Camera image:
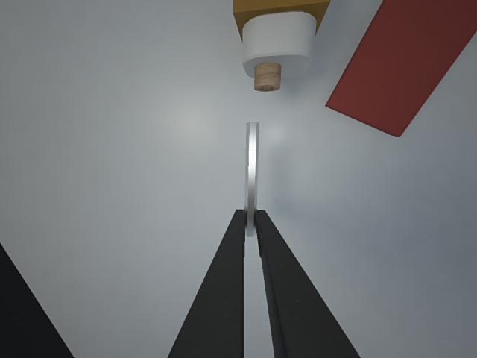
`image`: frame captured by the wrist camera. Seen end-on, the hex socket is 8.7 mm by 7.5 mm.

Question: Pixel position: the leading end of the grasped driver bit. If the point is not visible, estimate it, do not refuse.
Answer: x=252, y=122
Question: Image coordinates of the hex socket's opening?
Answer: x=266, y=88
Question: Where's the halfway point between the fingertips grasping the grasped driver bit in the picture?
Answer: x=250, y=216
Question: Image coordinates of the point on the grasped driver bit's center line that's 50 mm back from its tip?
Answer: x=250, y=203
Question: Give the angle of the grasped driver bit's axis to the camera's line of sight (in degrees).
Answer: 79.7°
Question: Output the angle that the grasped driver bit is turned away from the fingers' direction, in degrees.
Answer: 83.5°
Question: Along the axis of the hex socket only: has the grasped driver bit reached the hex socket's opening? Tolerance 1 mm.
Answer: no
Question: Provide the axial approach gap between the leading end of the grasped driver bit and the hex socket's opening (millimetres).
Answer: 19 mm
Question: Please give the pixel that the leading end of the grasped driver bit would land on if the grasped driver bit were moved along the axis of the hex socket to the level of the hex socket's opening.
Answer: x=253, y=88
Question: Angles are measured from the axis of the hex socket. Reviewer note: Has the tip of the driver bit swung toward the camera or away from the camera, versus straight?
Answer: The tip has swung 6.5° away from the camera.
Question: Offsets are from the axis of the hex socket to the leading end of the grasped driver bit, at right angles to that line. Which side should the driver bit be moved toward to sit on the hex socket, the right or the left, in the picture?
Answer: right
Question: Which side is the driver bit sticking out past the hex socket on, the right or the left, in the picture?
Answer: left
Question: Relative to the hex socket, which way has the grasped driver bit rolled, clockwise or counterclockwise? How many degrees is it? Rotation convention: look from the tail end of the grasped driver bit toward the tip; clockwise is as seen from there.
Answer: Hard to tell from this view: somewhere between 25.0° clockwise and 11.0° counterclockwise. A closer look or another angle would help.
